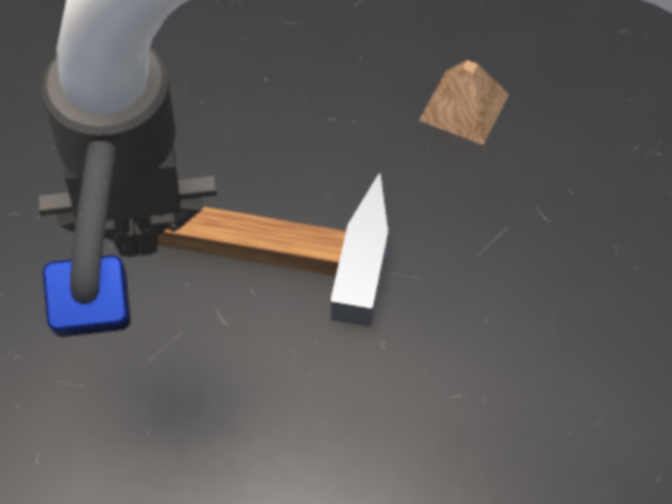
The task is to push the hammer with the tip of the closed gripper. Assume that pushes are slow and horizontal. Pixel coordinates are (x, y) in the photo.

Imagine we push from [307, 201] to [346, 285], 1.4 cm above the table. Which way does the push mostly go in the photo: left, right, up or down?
down

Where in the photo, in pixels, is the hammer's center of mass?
[351, 257]

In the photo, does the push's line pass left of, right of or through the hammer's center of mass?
Left of it

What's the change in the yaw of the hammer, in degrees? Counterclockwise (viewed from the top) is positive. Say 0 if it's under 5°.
38
